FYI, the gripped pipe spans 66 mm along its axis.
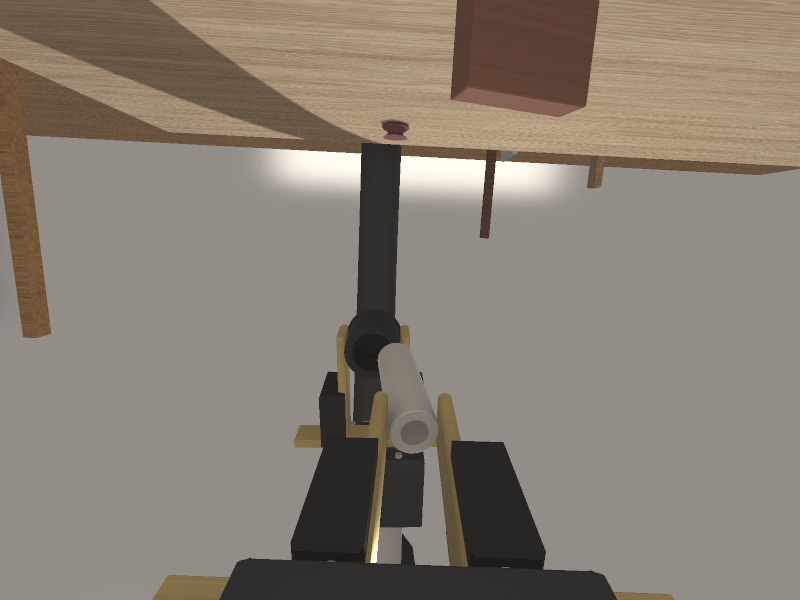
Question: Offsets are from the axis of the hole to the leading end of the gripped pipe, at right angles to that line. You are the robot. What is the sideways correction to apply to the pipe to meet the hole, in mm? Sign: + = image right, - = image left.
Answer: -13.4 mm
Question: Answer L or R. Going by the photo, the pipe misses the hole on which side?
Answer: R
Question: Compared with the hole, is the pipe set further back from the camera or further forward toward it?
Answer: Further forward
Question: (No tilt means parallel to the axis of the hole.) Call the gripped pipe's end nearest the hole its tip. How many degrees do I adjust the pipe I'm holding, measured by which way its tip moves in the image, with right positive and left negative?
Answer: 6°
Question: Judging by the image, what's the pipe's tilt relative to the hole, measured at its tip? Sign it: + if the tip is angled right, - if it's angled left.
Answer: -6°
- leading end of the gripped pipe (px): [395, 359]
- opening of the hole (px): [372, 352]
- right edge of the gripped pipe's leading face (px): [413, 359]
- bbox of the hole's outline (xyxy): [352, 333, 392, 371]
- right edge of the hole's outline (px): [392, 353]
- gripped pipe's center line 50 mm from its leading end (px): [408, 409]
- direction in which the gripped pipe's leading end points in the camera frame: [-0.13, -0.29, 0.95]
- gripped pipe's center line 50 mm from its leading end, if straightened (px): [397, 408]
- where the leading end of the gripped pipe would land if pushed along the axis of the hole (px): [395, 350]
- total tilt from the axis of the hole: 6 degrees
